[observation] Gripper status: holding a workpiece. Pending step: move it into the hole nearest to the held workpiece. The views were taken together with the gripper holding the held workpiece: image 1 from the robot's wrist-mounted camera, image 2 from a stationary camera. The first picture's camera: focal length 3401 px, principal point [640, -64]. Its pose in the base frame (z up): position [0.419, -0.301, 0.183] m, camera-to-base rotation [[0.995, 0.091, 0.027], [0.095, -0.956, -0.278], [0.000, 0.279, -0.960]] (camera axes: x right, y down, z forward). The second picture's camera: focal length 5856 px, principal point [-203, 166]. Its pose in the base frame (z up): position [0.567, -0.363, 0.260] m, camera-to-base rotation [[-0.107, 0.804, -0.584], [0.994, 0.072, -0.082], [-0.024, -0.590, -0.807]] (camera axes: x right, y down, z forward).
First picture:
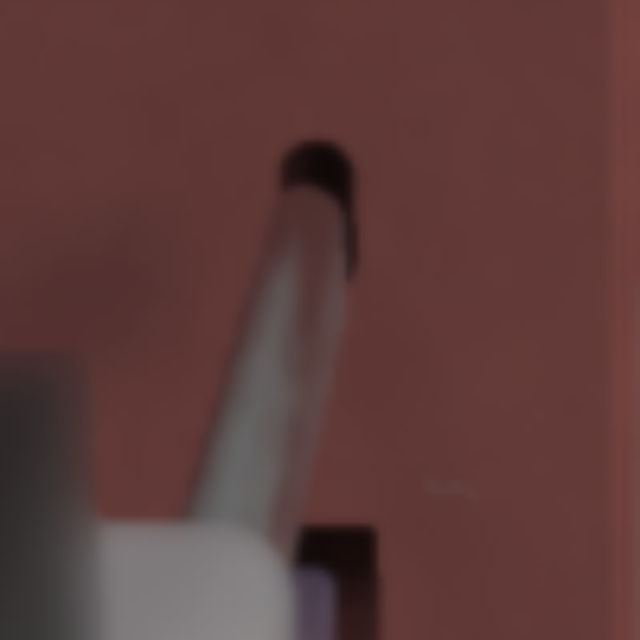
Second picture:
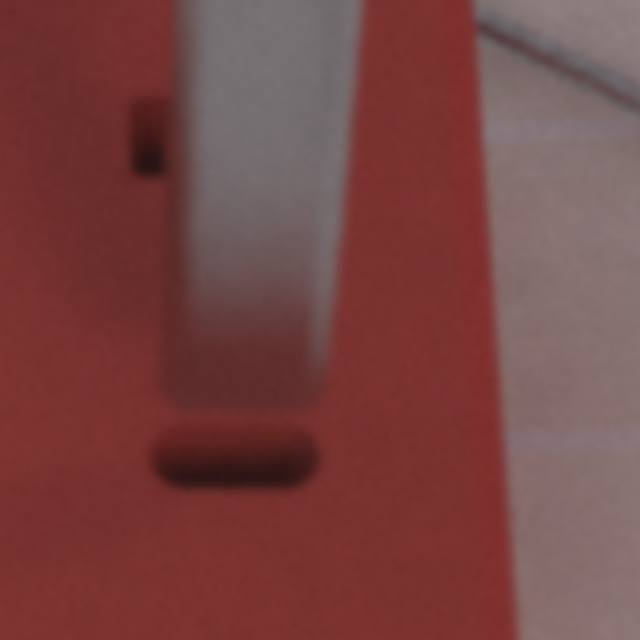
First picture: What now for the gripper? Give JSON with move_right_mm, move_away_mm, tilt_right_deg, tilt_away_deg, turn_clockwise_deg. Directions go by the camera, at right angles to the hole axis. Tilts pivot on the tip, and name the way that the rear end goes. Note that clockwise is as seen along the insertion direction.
{"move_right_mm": 0.0, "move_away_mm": 0.1, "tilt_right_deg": 0, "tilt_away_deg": 0, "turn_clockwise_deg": 0}
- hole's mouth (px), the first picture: [317, 217]
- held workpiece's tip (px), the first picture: [306, 264]
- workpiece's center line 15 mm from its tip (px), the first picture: [275, 389]
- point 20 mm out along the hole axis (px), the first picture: [277, 376]
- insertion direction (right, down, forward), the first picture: [0.00, -0.28, 0.96]
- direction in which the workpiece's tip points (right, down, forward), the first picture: [0.00, -0.28, 0.96]
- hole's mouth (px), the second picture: [235, 456]
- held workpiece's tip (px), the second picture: [241, 380]
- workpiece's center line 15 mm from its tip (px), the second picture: [254, 197]
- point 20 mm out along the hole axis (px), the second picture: [250, 216]
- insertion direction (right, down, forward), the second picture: [0.02, 0.59, 0.81]
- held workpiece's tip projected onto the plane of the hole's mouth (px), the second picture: [236, 457]
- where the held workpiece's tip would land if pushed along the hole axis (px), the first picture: [318, 216]
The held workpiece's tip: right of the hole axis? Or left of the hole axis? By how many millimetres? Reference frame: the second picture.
0.1 mm right
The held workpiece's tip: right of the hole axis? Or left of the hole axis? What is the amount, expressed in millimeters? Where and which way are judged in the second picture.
0.1 mm right
